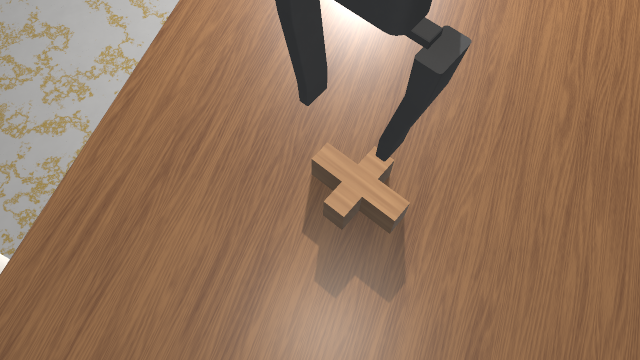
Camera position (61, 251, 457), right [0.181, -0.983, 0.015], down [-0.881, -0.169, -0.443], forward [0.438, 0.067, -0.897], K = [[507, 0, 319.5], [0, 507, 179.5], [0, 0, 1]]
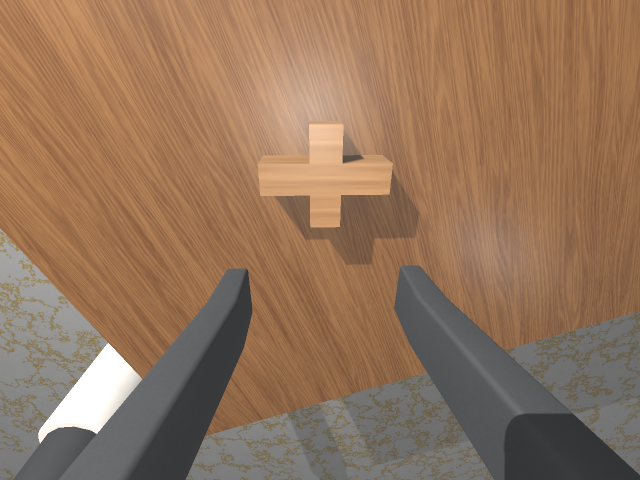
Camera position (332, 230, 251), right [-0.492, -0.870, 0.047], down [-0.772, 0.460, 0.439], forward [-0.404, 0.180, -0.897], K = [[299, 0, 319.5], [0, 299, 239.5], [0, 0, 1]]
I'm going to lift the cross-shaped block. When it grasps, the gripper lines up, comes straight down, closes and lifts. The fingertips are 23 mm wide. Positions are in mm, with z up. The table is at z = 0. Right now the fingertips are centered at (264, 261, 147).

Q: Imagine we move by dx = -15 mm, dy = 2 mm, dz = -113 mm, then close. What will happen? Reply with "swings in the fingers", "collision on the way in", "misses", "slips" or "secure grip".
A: misses

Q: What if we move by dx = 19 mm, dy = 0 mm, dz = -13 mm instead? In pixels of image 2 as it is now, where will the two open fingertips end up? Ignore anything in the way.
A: (228, 242) and (371, 240)

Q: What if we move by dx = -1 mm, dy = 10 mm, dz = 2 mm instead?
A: (232, 305) and (378, 302)
